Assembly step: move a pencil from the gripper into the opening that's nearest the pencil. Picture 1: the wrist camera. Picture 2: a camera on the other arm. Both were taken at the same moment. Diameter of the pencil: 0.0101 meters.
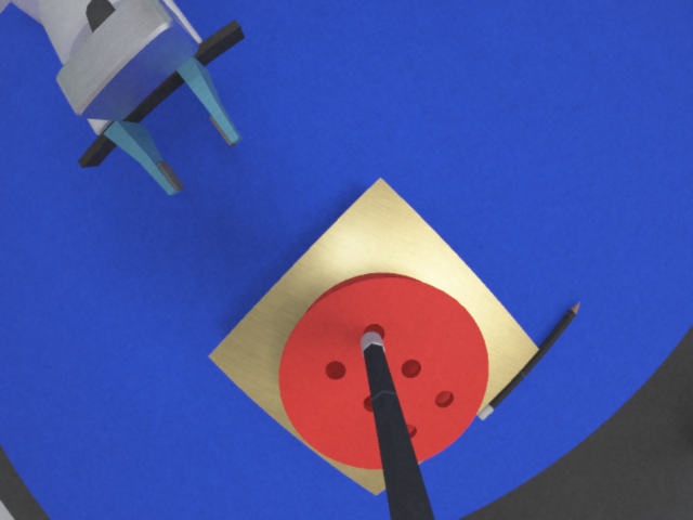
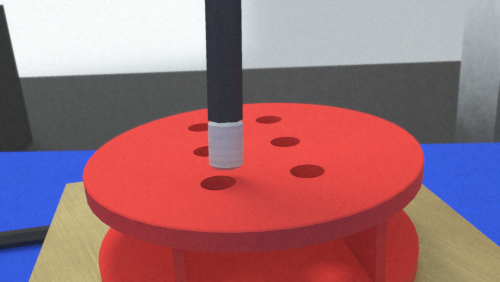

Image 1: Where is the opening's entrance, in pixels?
[374, 333]
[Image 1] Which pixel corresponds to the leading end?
[371, 340]
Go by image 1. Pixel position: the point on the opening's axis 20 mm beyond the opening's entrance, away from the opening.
[377, 345]
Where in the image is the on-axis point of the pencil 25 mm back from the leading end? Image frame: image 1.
[376, 365]
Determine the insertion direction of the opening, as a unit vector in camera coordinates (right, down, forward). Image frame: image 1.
[0.01, -0.02, 1.00]
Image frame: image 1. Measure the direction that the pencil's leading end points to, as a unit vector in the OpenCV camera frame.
[-0.02, -0.16, 0.99]
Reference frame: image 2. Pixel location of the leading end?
[226, 166]
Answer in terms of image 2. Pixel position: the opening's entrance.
[218, 182]
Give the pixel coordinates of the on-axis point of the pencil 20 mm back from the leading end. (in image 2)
[225, 98]
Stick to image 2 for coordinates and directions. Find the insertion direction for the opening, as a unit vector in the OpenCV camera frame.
[0.06, 0.94, 0.34]
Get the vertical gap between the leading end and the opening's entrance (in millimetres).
5
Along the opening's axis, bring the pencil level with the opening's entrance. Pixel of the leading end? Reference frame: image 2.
[227, 181]
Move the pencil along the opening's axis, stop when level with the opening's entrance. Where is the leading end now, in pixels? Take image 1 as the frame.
[370, 338]
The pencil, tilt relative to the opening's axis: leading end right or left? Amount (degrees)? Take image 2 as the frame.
4° left
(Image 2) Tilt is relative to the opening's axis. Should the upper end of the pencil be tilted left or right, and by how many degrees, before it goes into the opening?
Left, 4 degrees
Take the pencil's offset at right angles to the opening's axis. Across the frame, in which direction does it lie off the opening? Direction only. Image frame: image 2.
right
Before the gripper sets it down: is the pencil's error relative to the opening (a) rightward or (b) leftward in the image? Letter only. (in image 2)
a
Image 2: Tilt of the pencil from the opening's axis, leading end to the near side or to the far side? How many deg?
7° to the near side
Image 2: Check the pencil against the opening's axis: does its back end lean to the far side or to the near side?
Far side
